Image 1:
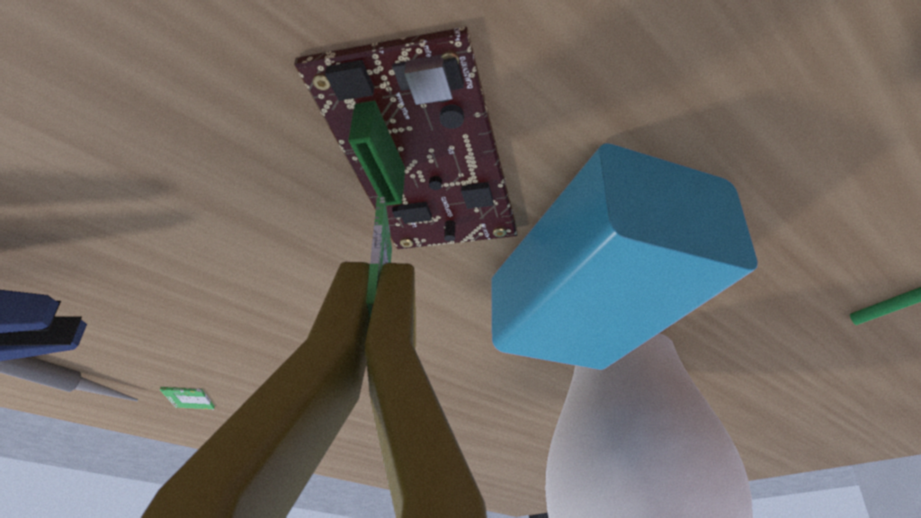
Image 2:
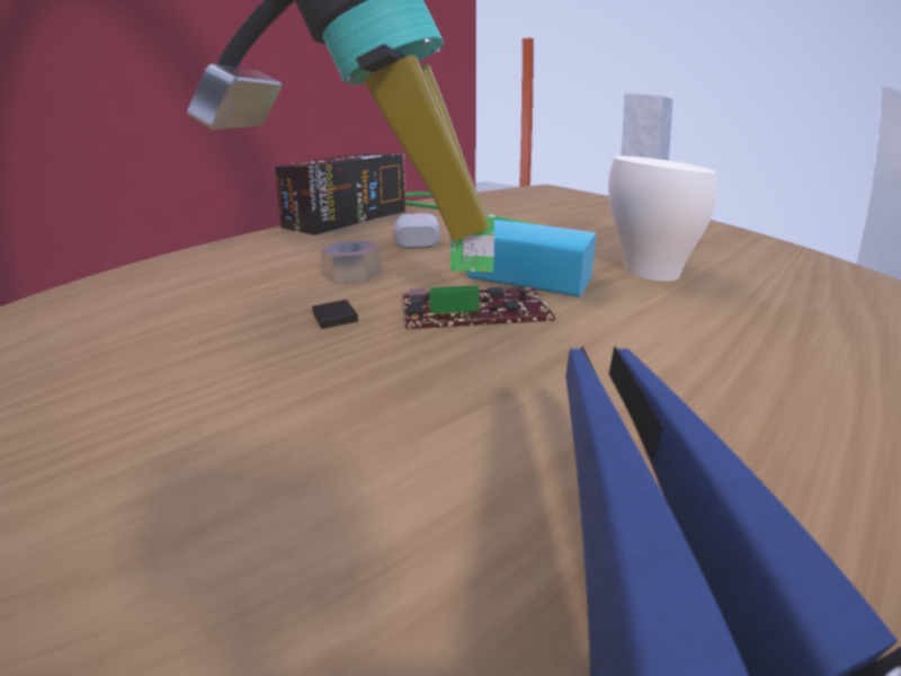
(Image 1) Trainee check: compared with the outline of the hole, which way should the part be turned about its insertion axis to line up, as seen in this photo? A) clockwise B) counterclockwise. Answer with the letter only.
B
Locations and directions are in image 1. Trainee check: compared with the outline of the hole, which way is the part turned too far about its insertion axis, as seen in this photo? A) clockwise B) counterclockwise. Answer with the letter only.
A
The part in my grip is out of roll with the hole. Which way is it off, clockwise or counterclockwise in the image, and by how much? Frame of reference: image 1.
Clockwise, by 13°.
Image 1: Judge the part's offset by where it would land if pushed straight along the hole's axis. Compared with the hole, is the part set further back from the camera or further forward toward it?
Further back
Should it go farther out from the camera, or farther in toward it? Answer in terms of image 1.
Farther in toward the camera, 9.1 mm.
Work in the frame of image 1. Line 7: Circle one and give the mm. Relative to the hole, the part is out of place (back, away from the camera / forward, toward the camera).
Back, away from the camera, 9.1 mm
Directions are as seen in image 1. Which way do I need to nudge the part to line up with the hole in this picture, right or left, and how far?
Left, 3.8 mm
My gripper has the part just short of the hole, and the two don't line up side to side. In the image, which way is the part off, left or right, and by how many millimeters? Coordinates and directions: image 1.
Right, 3.8 mm
